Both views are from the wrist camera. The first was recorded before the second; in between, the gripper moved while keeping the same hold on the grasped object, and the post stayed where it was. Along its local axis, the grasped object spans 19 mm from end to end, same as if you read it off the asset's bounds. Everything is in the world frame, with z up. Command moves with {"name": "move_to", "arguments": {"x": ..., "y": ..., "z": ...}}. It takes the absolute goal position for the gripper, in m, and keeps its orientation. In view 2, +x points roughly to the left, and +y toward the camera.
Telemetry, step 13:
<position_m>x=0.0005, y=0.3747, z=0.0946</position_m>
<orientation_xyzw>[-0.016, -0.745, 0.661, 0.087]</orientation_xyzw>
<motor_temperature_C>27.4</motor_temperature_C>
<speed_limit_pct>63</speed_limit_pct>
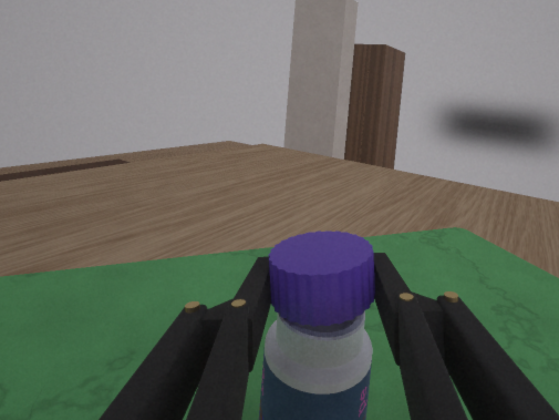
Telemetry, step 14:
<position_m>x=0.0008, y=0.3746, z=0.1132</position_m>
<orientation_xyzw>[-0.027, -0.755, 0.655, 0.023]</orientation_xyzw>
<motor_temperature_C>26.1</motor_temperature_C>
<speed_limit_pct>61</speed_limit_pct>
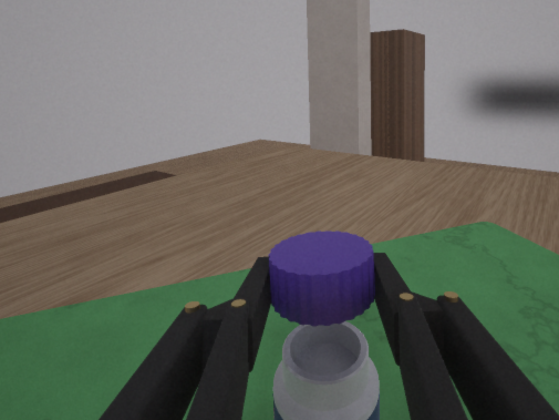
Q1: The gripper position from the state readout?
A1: x=0.0008, y=0.3746, z=0.1132
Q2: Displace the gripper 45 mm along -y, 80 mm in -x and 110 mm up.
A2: {"name": "move_to", "arguments": {"x": -0.0792, "y": 0.3296, "z": 0.2232}}
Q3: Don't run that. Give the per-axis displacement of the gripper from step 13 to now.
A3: x=0.0003, y=-0.0001, z=0.0186
